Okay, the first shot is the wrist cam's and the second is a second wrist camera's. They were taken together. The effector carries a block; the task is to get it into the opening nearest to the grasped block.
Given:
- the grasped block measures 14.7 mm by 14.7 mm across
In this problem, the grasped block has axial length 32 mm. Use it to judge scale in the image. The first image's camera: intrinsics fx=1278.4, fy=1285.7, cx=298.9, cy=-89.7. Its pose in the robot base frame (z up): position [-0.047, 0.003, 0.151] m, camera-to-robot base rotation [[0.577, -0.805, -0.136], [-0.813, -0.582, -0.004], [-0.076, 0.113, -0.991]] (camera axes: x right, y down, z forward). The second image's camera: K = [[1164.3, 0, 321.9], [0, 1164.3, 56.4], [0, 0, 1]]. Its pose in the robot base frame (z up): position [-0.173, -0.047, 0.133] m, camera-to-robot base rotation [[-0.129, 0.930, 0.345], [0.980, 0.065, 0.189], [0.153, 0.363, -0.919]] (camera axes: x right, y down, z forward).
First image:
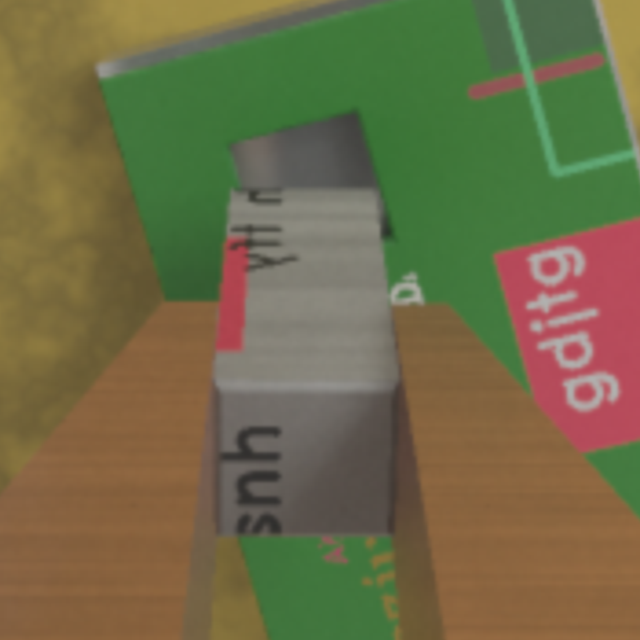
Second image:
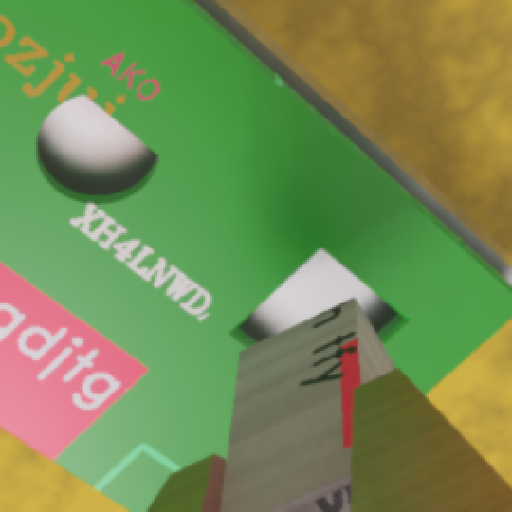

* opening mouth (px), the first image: [309, 194]
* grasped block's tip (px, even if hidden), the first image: [302, 251]
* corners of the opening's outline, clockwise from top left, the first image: [225, 146], [356, 112], [393, 241], [263, 273]
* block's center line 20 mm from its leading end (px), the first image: [304, 370]
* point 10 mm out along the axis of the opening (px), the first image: [302, 225]
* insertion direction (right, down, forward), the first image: [0.08, -0.11, 0.99]
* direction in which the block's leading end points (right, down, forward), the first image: [-0.01, -0.27, 0.96]
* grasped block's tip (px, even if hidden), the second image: [327, 372]
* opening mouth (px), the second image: [320, 326]
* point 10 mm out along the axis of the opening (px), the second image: [333, 375]
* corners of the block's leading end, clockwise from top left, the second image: [247, 350], [352, 300], [405, 394], [302, 442]
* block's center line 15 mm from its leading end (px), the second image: [328, 450]
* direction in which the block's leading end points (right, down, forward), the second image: [-0.01, -0.27, 0.96]
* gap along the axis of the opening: 11.7 mm
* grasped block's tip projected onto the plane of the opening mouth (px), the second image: [312, 314]
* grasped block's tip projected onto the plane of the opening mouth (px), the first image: [309, 212]

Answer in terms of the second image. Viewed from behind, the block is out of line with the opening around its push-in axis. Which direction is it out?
Clockwise

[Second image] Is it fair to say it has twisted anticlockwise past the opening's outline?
No

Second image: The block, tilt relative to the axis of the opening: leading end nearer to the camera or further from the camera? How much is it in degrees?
8° further

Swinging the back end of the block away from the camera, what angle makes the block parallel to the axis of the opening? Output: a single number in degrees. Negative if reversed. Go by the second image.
8

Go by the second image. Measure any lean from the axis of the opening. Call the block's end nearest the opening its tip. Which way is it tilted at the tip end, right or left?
right

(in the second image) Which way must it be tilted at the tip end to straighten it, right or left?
left

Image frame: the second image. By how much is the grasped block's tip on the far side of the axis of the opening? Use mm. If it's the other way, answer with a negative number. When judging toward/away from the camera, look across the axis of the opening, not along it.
-2.0
